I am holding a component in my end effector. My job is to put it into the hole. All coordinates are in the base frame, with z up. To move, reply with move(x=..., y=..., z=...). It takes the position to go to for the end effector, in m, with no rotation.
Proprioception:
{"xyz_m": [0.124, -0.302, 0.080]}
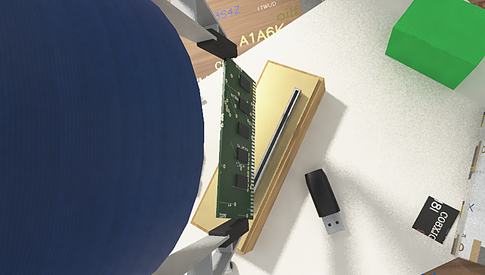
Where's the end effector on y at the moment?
-0.302
